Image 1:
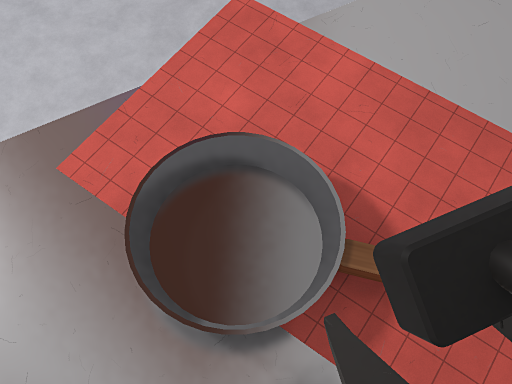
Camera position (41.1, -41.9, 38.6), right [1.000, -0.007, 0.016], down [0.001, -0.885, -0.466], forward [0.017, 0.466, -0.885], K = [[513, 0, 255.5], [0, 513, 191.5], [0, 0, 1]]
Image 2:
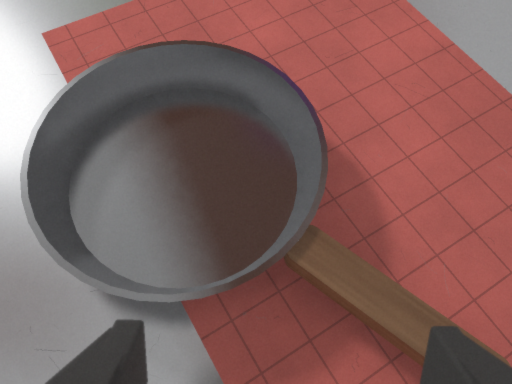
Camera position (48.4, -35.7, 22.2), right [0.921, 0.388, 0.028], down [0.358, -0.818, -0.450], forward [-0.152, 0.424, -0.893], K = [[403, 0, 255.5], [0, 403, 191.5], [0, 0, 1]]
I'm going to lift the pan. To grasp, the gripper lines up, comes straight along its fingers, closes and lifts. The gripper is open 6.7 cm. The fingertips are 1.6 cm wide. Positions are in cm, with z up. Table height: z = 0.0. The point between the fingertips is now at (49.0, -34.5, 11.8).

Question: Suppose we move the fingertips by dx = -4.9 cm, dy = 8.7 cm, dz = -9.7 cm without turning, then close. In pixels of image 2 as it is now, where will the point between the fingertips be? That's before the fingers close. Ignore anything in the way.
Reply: (243, 181)

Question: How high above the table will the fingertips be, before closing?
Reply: 2.1 cm

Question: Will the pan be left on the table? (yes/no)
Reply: yes

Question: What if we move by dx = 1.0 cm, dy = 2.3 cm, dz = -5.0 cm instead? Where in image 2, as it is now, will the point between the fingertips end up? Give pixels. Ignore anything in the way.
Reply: (321, 316)

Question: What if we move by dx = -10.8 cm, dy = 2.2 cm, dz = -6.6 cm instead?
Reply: (65, 218)

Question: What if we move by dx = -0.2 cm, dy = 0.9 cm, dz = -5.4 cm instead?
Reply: (276, 340)

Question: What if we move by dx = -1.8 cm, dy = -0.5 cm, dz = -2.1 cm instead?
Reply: (214, 352)

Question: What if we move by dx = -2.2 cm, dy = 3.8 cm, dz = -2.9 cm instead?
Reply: (256, 229)
